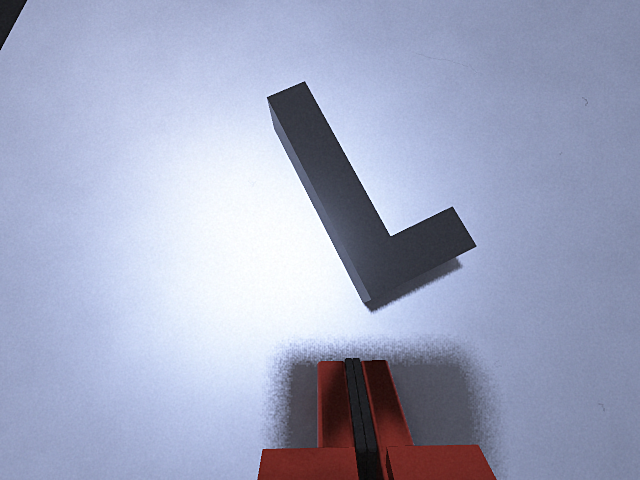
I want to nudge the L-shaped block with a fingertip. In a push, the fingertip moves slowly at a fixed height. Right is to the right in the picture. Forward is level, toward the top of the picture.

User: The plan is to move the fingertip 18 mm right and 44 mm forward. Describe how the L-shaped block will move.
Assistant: It slides, and turns counterclockwise by about 20° (seen from above).

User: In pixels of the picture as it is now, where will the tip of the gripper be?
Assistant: (399, 253)
